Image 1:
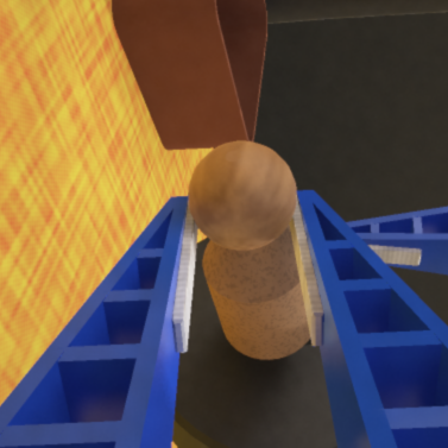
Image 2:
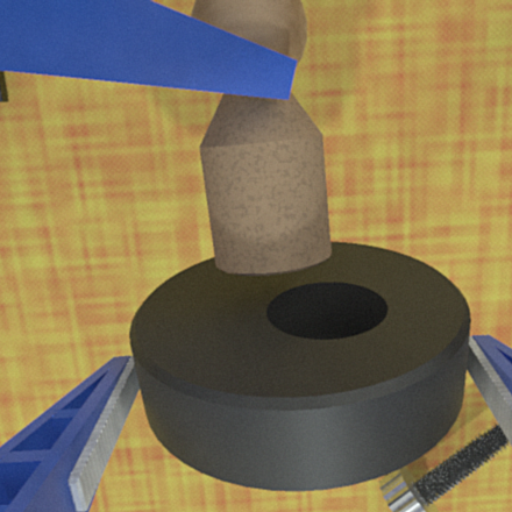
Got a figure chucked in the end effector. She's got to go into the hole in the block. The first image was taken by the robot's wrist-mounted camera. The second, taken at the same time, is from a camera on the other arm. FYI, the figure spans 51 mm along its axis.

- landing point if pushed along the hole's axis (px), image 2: (277, 297)
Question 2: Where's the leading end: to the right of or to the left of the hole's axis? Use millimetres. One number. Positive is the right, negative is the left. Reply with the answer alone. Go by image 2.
-9.5
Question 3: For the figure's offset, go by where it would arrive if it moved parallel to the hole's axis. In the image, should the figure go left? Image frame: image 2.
No
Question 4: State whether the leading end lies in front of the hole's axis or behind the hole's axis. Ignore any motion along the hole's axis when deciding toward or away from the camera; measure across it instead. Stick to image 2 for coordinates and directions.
behind
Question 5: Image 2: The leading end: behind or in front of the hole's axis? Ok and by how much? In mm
behind, 5.6 mm
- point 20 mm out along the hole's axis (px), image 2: (322, 207)
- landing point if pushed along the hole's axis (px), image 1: (268, 334)
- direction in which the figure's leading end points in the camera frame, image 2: [0.10, 0.95, 0.30]
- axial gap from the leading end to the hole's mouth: 8.3 mm
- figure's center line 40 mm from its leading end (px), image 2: (249, 35)
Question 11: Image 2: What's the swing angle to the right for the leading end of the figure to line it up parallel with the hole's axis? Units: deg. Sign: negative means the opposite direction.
-2
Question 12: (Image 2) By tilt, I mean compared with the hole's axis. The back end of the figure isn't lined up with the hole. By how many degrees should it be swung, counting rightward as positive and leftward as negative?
+2°
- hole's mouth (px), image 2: (326, 308)
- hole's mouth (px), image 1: (295, 303)
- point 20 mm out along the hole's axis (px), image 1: (300, 253)
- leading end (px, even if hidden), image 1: (269, 315)
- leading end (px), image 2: (273, 259)
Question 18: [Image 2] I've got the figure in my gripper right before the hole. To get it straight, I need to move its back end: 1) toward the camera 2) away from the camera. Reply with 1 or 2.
1
